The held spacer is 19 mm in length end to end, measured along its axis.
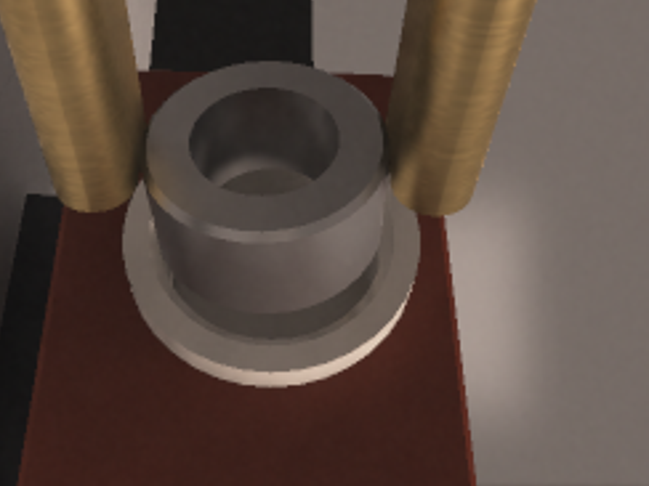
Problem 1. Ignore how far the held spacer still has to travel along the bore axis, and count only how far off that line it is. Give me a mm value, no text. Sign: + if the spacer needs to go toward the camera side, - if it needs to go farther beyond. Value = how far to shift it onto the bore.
-6
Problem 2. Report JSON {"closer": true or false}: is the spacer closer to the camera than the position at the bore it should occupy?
{"closer": true}
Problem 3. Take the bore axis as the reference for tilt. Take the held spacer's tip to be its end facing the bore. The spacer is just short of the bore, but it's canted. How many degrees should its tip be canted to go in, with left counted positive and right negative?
+3°
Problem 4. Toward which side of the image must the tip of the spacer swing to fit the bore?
Left
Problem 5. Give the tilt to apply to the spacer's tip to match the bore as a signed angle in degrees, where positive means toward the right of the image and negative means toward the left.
-3°
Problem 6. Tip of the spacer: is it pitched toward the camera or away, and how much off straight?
Toward, 8°
